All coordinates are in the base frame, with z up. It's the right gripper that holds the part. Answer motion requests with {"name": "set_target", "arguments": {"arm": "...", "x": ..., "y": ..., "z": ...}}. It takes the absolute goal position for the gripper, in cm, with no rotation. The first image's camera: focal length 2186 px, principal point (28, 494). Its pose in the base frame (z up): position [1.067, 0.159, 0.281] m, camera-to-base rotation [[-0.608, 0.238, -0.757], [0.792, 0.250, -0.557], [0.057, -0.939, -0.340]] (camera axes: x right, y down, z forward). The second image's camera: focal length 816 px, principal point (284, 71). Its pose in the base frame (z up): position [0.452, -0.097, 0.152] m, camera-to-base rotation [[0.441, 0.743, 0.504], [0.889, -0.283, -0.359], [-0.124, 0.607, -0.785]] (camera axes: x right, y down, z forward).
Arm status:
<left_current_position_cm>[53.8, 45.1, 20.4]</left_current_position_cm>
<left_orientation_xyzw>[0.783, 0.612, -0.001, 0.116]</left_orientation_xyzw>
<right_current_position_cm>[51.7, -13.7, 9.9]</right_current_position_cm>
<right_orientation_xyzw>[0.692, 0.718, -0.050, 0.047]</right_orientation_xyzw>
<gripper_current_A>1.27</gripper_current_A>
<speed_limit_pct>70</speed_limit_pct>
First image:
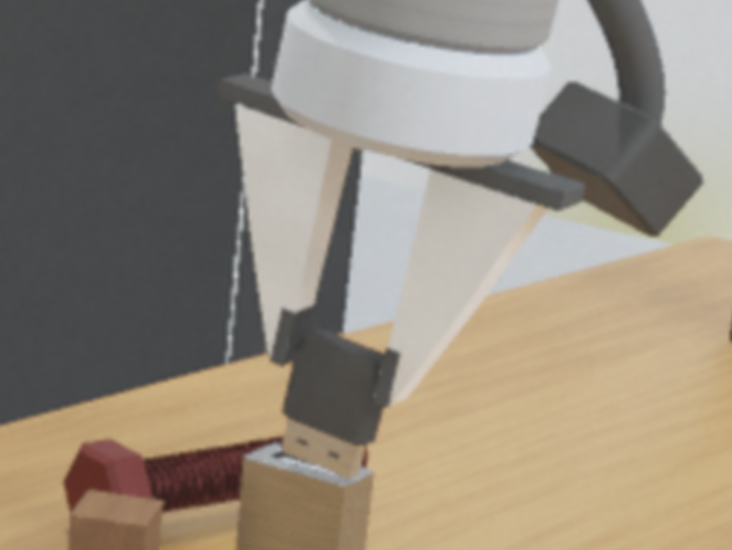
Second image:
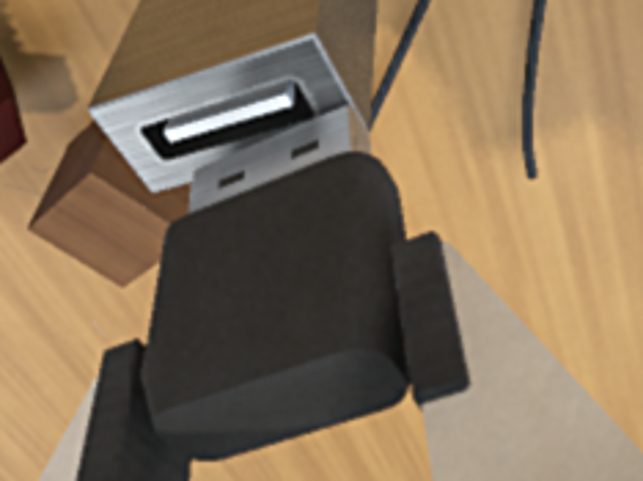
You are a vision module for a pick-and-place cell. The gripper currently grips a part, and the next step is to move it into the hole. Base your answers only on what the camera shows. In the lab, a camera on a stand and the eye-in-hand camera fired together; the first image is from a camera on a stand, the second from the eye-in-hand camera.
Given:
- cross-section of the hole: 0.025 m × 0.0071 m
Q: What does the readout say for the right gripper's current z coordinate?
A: 9.9
